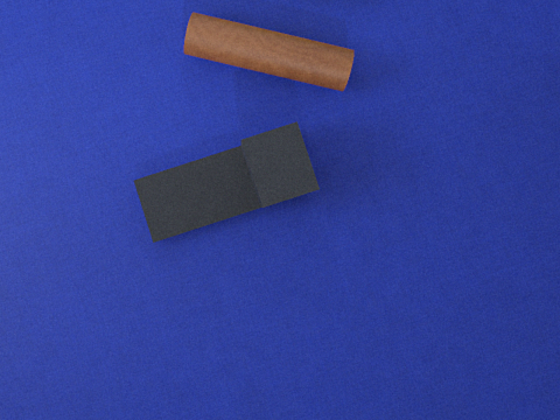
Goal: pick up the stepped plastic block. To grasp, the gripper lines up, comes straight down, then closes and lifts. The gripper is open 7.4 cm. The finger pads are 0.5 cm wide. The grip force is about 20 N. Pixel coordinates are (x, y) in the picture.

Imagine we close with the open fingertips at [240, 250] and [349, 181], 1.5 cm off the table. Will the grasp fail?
Yes.
